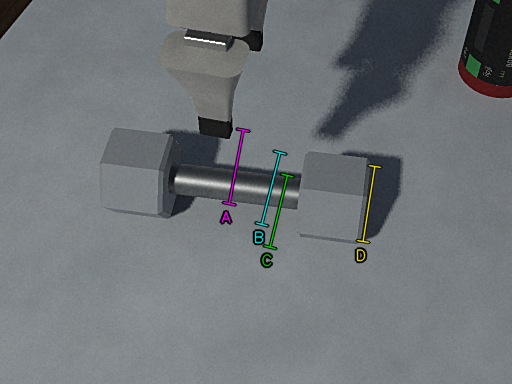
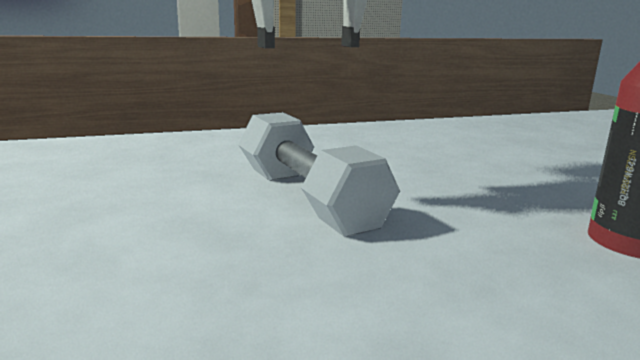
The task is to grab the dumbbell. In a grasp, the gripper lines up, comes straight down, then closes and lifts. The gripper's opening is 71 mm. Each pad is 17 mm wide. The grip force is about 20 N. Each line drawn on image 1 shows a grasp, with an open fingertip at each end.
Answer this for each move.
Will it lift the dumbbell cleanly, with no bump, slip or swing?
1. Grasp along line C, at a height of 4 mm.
Yes
